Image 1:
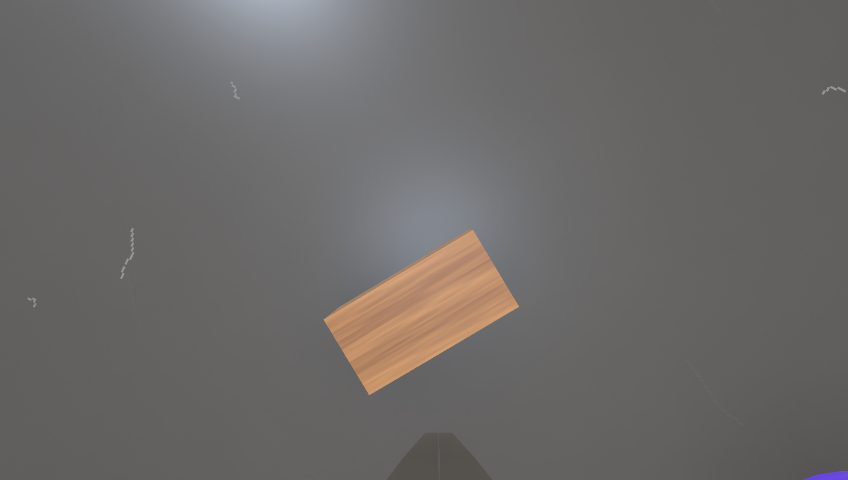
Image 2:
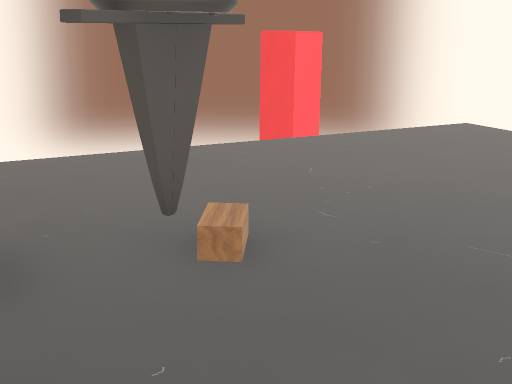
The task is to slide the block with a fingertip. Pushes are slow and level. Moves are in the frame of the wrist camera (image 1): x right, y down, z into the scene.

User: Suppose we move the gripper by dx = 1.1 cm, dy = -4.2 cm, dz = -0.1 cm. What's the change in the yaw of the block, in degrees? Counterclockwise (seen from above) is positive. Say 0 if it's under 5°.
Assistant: 26
